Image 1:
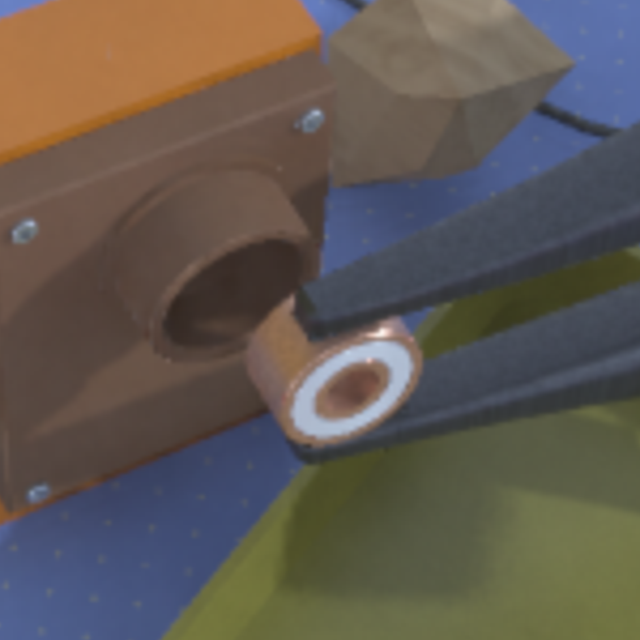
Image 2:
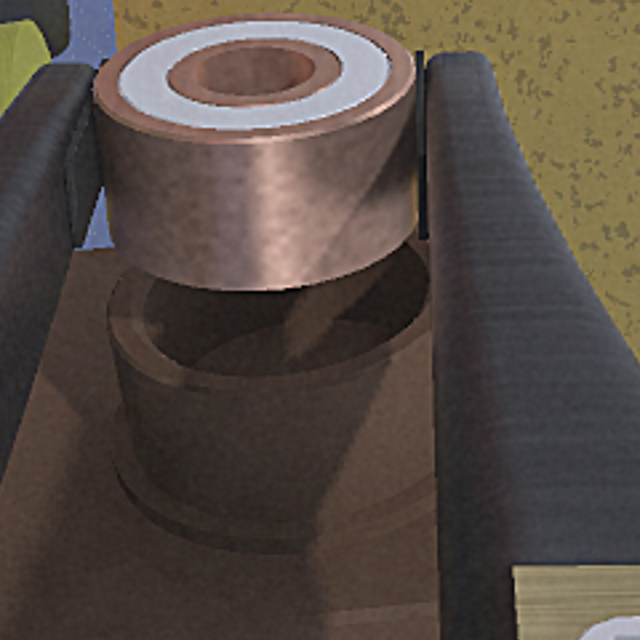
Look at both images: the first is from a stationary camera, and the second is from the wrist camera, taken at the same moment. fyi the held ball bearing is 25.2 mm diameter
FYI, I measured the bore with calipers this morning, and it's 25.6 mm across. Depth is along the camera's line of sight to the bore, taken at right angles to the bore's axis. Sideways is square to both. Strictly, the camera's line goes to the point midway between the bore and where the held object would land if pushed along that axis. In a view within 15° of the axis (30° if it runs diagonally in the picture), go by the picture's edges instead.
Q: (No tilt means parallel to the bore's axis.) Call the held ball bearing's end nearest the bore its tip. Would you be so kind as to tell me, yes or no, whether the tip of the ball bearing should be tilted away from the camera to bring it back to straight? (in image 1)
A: No
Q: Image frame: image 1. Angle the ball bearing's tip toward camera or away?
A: toward
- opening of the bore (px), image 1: (237, 298)
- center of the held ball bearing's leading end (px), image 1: (317, 335)
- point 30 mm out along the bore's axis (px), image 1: (326, 437)
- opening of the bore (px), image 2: (284, 284)
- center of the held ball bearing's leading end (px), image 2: (264, 212)
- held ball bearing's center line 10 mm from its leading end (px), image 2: (256, 99)
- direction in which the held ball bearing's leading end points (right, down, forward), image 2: [0.04, 0.90, 0.44]
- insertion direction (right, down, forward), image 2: [0.11, 0.87, 0.48]
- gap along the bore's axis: 12.2 mm
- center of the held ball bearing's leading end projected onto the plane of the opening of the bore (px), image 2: (284, 336)
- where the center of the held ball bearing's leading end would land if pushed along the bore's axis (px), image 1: (280, 280)
